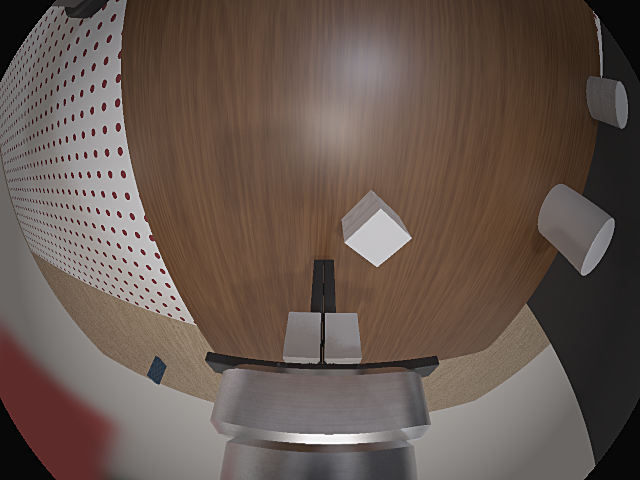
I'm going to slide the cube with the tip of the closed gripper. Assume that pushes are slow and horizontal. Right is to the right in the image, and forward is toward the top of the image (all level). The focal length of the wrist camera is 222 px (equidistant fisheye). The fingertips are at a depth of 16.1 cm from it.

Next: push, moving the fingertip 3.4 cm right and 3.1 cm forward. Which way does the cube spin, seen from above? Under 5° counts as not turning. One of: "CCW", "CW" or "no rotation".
CCW

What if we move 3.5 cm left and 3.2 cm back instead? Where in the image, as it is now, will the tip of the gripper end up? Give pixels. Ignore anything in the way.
(281, 295)
